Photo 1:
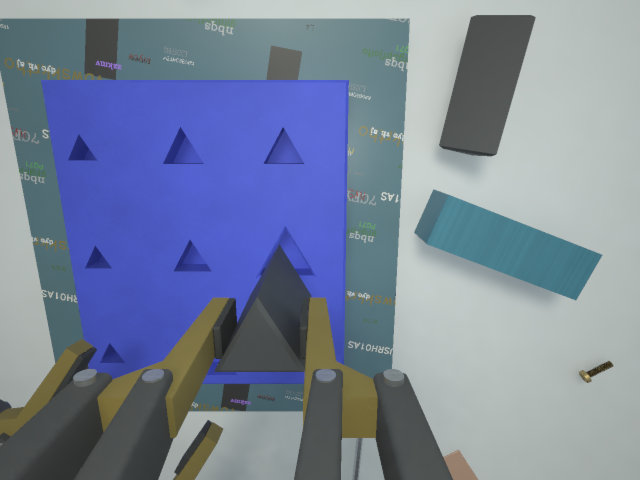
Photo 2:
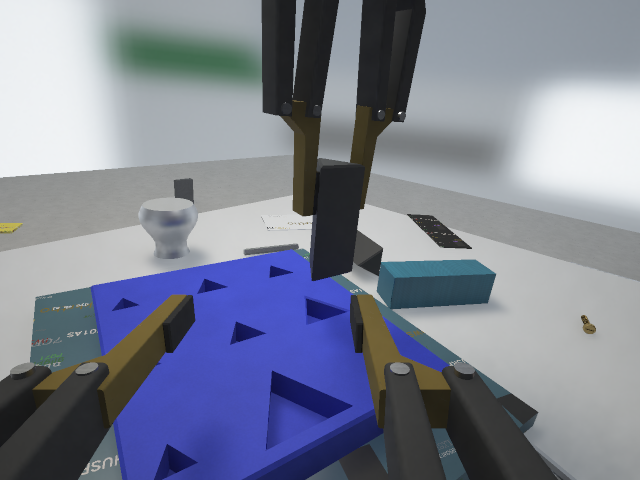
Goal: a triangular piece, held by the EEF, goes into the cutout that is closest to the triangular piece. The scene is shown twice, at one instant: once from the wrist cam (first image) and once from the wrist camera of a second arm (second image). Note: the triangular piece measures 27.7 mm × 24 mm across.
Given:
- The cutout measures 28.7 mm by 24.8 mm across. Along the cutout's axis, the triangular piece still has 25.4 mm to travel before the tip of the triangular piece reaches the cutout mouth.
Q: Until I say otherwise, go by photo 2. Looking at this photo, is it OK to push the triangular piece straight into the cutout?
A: Yes. It's lined up and straight, so slide it straight in.
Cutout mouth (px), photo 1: (286, 260)
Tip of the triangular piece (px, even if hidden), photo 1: (280, 277)
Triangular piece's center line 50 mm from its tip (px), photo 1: (264, 329)
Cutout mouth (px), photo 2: (320, 309)
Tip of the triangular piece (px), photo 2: (324, 271)
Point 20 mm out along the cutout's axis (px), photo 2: (323, 280)
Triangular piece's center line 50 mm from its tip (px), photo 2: (332, 186)
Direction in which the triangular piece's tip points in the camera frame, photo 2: [-0.08, 0.93, 0.37]
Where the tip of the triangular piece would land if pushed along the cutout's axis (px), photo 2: (320, 309)
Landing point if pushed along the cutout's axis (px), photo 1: (285, 261)
